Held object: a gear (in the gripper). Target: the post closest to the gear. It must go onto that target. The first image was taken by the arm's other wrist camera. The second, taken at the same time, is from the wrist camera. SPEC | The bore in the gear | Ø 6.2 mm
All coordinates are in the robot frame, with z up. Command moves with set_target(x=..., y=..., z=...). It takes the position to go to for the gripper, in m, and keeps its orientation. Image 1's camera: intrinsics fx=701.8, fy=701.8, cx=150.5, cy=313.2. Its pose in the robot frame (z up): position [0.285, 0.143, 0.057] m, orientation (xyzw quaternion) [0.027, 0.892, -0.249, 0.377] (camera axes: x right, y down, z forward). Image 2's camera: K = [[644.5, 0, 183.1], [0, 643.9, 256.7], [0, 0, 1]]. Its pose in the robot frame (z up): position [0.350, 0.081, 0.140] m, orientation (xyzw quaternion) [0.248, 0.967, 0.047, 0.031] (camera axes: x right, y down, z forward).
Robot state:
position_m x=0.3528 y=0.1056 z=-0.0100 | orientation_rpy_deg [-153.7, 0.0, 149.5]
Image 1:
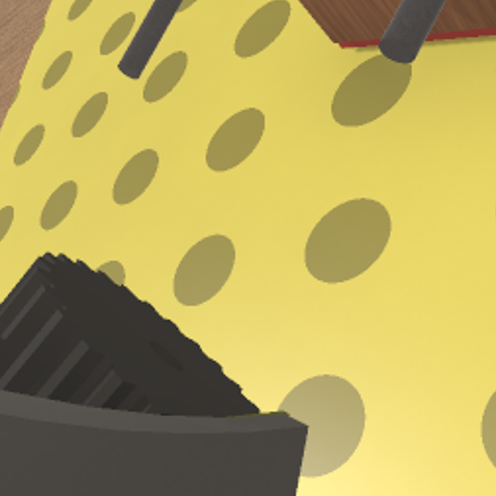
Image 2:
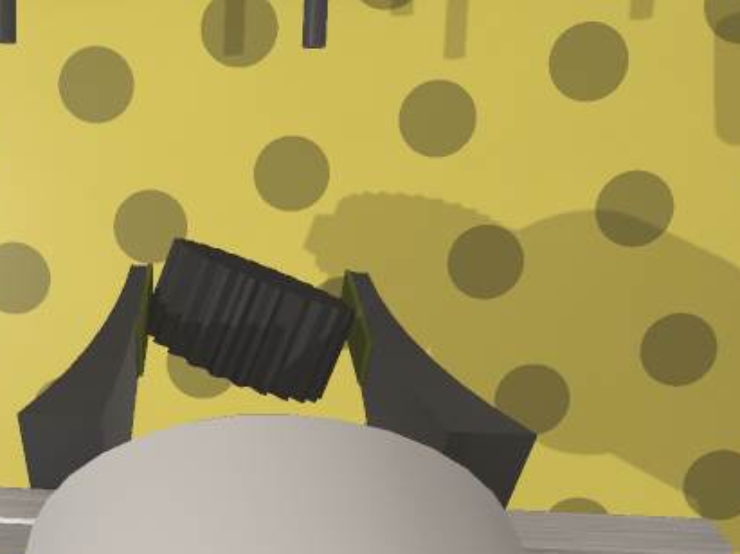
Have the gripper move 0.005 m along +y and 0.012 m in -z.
set_target(x=0.3528, y=0.1106, z=-0.0220)
